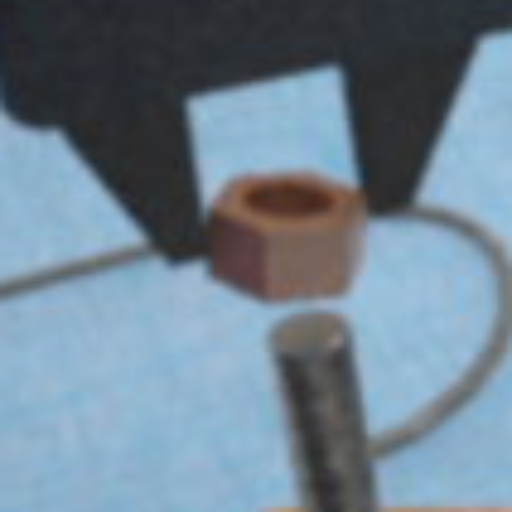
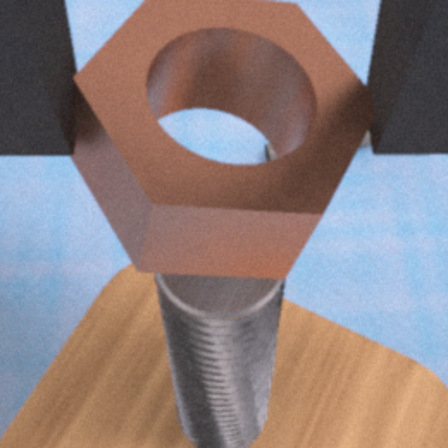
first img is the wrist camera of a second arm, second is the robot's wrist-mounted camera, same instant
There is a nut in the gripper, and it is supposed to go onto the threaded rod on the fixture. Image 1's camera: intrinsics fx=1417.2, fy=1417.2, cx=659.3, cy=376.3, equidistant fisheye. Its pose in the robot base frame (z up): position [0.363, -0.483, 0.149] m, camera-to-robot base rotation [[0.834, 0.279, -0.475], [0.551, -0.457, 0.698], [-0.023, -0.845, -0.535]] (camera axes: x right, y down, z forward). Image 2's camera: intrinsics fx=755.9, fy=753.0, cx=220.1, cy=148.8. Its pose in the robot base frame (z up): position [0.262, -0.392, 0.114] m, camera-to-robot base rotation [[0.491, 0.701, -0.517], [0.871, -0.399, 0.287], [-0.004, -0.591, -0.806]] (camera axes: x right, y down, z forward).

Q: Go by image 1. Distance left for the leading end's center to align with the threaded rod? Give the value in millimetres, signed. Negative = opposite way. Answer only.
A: -1.6
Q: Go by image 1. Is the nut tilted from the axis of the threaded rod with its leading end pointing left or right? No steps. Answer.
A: Left
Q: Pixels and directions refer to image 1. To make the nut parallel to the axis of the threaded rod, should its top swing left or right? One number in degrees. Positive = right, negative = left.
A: -11
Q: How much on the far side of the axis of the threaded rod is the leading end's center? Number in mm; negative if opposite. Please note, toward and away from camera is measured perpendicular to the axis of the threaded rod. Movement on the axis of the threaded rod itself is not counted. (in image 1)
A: 3.7
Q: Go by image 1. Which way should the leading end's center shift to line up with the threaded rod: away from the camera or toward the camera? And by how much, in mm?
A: Toward, 3.7 mm
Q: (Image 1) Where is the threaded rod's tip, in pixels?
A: (308, 329)
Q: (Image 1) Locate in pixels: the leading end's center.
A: (285, 270)
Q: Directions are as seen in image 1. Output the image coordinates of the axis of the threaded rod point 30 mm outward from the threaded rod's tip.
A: (274, 121)
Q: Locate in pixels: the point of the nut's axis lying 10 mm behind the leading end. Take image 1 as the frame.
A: (289, 201)
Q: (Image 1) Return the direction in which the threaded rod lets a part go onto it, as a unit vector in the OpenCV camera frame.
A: [0.02, 0.84, 0.54]
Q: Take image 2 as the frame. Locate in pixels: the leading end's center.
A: (208, 169)
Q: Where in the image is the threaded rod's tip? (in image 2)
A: (220, 255)
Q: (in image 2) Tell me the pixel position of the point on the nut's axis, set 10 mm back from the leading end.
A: (232, 93)
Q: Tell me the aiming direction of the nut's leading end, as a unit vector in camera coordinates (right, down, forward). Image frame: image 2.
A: [-0.18, 0.56, 0.81]
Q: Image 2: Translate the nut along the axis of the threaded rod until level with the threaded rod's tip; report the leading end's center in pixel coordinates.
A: (210, 216)
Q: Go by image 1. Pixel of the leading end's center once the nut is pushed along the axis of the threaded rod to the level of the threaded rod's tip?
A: (294, 318)
